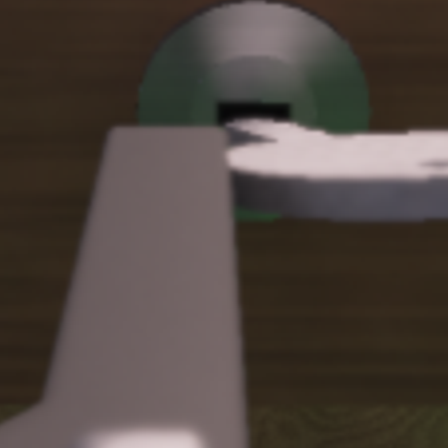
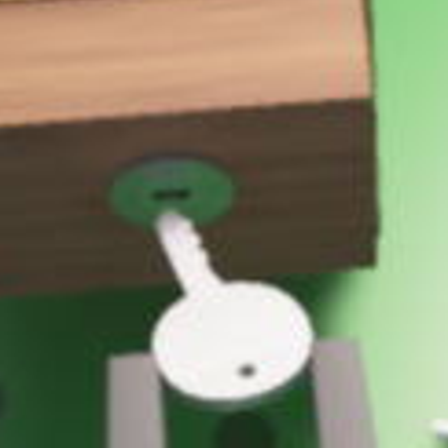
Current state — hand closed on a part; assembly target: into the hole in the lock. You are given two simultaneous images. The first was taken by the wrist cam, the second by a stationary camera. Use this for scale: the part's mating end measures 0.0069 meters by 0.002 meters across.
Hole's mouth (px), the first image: [253, 114]
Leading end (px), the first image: [248, 130]
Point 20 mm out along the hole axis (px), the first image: [260, 189]
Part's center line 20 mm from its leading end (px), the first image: [317, 149]
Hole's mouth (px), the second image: [171, 194]
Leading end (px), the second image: [169, 213]
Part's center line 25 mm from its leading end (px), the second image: [209, 297]
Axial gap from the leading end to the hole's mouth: 4.2 mm
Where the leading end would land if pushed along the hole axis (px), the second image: [168, 195]
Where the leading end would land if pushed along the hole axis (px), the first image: [247, 115]
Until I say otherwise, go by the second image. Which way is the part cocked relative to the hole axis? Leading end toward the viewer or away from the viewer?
Away
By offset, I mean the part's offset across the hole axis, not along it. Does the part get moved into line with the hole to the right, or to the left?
right
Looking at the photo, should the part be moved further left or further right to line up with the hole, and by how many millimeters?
Further right, 0.7 mm
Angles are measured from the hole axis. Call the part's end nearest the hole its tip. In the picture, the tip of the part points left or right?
left
